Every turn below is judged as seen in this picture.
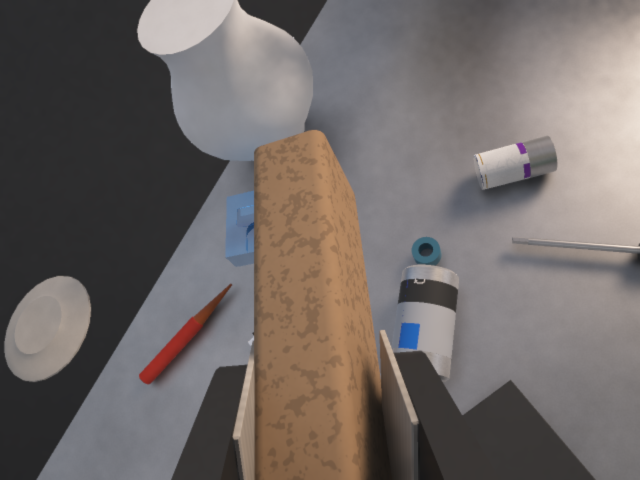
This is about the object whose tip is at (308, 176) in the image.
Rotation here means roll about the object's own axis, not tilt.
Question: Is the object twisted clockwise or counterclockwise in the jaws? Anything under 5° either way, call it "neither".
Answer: Counterclockwise
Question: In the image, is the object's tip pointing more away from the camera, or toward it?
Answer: Away
